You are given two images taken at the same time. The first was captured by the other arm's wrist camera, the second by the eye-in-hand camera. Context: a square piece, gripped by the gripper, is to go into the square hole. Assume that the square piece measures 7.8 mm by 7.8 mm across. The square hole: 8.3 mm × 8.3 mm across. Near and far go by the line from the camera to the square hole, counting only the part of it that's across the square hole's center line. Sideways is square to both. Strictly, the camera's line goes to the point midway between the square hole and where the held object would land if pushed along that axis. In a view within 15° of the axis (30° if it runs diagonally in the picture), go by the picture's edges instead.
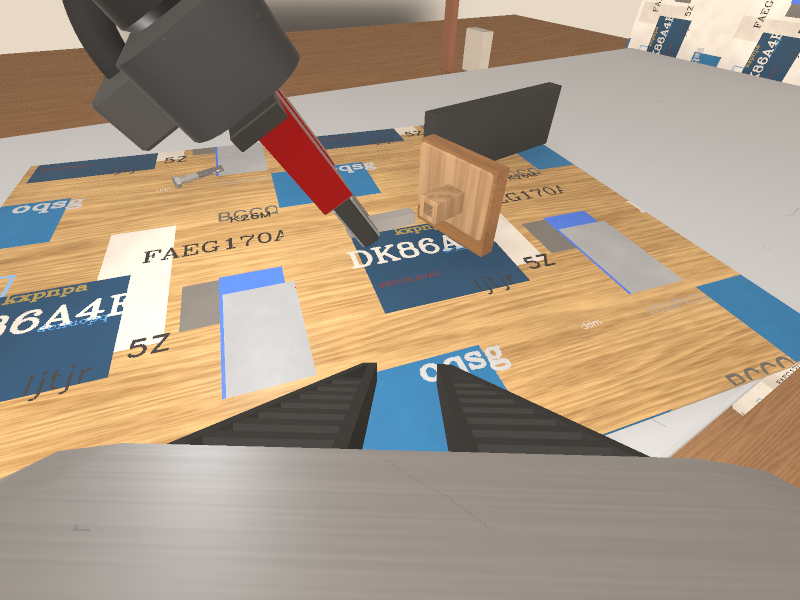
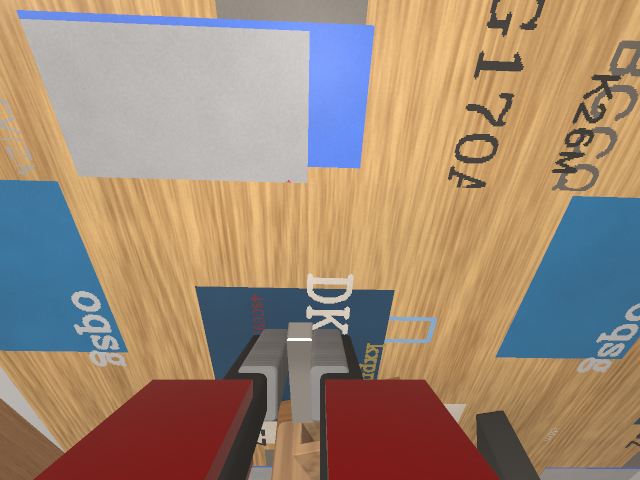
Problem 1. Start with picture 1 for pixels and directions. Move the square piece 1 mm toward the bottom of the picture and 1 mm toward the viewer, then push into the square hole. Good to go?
No. Tilt the square piece's tail end 10° toward the bottom of the picture and 16° toward the viewer, pivoting on its leading end. Then make that move, and push it straight in.
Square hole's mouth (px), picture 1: [427, 210]
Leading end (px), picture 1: [412, 215]
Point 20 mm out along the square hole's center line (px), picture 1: [404, 220]
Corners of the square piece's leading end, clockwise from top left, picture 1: [410, 208], [415, 213], [414, 222], [410, 217]
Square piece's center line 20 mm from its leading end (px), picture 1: [383, 221]
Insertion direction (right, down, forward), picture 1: [0.77, -0.42, 0.48]
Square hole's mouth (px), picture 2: [311, 430]
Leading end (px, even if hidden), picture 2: [303, 413]
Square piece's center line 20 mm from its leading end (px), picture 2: [302, 379]
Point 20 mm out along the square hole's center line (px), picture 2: [293, 402]
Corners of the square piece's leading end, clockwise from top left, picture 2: [295, 405], [312, 405], [312, 422], [294, 422]
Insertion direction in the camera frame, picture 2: [0.32, 0.82, 0.48]
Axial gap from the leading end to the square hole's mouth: 12 mm
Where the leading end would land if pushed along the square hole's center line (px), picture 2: [313, 429]
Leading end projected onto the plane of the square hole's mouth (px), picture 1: [426, 209]
